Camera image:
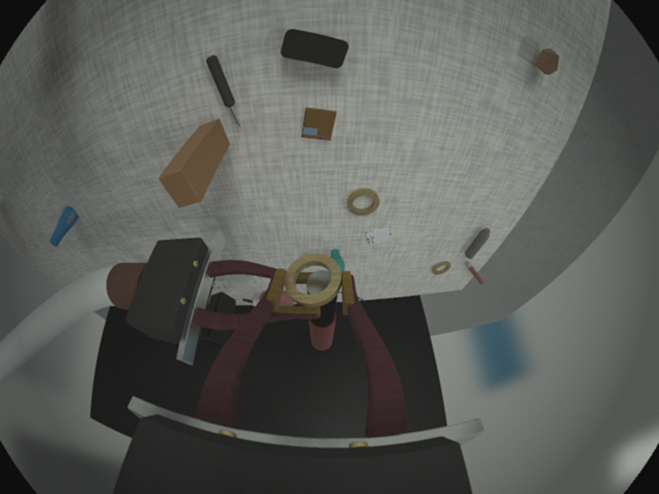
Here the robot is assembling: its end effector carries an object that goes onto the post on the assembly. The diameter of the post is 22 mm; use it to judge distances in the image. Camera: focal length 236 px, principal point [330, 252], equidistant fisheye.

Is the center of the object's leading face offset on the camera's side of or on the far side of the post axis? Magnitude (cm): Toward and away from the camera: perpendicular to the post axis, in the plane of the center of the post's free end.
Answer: 0.50 cm to the camera's side

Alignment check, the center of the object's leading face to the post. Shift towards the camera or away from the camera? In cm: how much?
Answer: 0.50 cm away

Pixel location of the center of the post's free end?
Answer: [322, 284]

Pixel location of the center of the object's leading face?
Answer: [313, 281]

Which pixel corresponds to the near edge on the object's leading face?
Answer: [313, 307]

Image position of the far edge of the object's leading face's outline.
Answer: [313, 258]

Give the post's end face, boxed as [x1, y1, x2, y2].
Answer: [306, 270, 339, 298]

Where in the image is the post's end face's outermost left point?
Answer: [306, 284]

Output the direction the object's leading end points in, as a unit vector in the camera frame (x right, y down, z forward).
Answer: [0.13, 0.59, 0.80]

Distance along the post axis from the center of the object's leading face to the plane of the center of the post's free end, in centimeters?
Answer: 1.27 cm

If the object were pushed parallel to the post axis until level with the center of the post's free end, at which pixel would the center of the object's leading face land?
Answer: [314, 290]

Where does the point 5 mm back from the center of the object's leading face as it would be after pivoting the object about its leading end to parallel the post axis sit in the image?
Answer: [313, 277]
